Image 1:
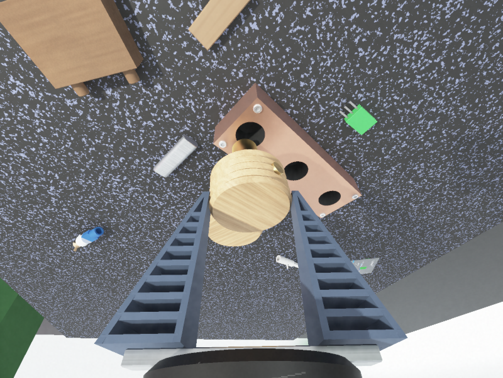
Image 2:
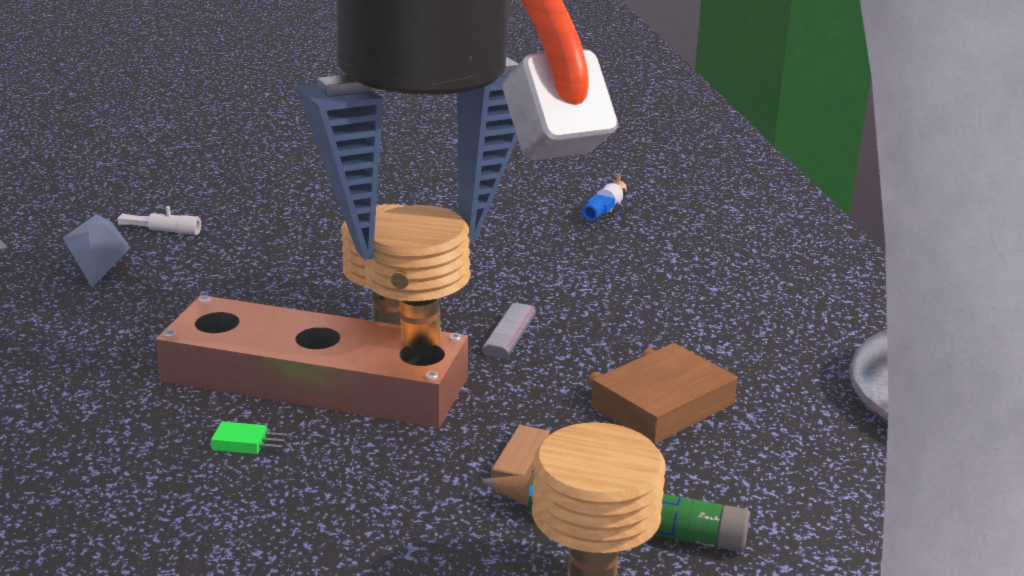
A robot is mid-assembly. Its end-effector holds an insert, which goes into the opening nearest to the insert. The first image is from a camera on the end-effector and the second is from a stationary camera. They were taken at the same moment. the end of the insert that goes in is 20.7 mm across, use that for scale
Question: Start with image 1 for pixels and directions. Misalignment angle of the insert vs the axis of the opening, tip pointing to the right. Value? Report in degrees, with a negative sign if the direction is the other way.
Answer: -2.6
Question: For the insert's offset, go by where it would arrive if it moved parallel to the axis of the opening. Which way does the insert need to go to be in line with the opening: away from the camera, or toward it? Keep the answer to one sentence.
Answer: It needs to go toward the camera.
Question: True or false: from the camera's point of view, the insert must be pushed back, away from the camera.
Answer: False
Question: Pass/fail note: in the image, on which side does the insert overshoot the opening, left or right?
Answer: Left
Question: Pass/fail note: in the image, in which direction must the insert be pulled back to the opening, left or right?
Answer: Right
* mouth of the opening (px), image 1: (250, 135)
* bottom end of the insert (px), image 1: (244, 148)
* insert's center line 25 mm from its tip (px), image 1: (246, 168)
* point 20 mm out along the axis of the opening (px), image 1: (251, 150)
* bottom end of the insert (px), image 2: (421, 338)
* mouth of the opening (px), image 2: (422, 354)
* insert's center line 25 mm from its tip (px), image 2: (419, 297)
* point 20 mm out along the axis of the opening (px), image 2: (421, 320)
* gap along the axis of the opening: 0.20 cm
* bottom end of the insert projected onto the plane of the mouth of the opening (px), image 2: (421, 342)
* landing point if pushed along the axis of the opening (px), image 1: (244, 147)
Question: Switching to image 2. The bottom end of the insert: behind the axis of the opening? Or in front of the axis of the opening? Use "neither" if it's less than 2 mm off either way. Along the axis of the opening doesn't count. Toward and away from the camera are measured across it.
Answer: behind
